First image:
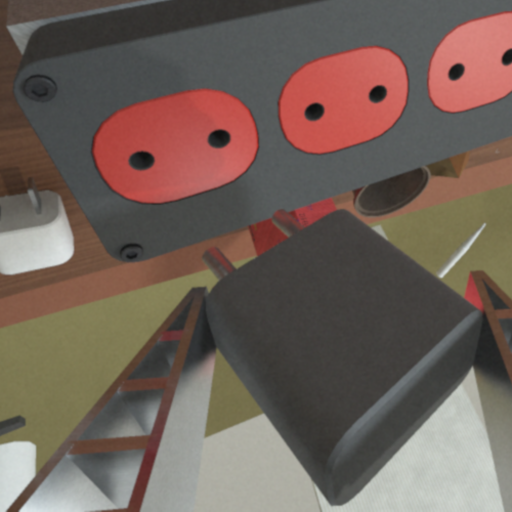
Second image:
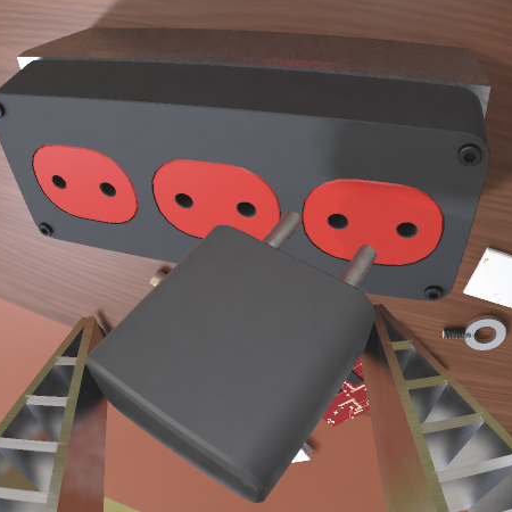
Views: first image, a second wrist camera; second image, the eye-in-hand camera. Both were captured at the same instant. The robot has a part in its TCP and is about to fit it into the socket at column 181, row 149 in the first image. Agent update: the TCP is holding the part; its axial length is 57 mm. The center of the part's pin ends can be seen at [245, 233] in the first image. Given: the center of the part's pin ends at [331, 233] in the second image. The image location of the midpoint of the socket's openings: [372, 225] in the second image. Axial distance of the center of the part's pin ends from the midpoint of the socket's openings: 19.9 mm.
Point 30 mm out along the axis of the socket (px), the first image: [196, 229]
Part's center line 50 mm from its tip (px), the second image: [192, 409]
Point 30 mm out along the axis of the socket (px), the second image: [358, 315]
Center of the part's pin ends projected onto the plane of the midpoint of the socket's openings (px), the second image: [343, 177]
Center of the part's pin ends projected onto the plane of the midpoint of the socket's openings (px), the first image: [230, 184]

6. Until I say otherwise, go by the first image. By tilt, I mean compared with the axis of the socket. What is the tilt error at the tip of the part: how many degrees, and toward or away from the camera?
2° away from the camera

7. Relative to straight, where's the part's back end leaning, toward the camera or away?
It's leaning toward the camera.

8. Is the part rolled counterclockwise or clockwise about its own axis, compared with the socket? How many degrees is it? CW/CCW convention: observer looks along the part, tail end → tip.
Clockwise, 4°

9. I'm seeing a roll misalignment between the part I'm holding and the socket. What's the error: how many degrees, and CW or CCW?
4° CW

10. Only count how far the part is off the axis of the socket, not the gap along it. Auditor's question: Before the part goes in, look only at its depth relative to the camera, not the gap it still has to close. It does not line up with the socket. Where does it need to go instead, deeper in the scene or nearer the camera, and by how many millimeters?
Nearer the camera, 15.0 mm

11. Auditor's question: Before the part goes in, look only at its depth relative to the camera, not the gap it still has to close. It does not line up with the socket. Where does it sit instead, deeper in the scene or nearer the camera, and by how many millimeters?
Deeper in the scene, 15.0 mm

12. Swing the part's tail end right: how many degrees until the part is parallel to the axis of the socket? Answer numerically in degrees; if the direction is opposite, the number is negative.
-19

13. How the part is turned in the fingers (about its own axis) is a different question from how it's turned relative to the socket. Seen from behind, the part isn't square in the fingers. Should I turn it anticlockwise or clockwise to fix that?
clockwise

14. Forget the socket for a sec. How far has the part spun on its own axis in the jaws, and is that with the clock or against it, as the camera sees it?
2 degrees against the clock

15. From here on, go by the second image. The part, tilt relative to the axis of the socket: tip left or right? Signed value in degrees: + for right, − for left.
19

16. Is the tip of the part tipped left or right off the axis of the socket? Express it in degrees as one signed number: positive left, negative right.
-19
